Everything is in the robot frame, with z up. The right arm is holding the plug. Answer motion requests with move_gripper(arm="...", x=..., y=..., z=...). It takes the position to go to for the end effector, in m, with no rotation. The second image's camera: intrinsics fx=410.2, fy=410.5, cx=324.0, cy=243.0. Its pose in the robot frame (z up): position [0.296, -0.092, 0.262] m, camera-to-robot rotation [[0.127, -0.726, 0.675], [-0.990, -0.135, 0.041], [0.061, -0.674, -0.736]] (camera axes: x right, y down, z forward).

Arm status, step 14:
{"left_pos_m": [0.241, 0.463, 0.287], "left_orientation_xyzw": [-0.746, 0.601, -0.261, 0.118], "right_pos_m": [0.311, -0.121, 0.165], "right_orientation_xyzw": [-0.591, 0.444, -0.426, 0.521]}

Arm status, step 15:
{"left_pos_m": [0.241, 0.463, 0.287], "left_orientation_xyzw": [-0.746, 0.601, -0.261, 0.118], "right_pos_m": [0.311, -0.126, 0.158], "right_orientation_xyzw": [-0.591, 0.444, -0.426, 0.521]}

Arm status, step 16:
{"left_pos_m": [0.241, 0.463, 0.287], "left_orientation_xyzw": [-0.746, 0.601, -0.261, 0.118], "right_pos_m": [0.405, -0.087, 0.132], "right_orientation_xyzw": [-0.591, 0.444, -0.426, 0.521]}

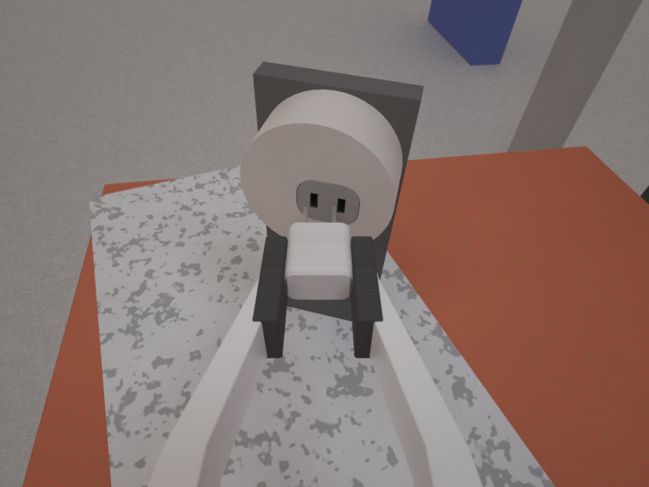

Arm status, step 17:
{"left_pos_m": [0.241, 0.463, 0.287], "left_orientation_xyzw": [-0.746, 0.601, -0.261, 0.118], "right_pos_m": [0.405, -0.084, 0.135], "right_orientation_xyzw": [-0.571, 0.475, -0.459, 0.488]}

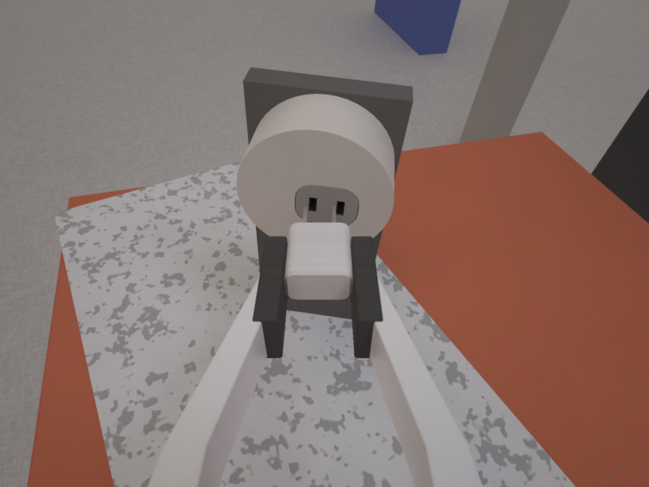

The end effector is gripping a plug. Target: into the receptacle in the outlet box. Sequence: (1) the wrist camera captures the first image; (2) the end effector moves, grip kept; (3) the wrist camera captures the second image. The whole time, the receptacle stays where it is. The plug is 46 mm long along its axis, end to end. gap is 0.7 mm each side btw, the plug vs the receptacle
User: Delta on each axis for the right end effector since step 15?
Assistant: [0.094, 0.042, -0.023]
